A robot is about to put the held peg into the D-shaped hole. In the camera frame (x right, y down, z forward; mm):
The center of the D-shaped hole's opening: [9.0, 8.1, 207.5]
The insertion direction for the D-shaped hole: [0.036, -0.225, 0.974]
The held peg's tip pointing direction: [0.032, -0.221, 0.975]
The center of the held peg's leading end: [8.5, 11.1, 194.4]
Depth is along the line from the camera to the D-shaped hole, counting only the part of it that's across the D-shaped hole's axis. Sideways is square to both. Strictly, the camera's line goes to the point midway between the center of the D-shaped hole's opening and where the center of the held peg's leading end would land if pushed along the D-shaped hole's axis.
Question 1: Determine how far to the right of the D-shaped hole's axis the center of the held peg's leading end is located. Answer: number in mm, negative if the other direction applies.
0.0

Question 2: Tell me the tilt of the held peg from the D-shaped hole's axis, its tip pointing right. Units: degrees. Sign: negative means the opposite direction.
0

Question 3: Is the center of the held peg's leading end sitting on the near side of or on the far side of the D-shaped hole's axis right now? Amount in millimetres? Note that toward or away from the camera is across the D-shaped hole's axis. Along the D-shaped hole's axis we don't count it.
0.0 mm
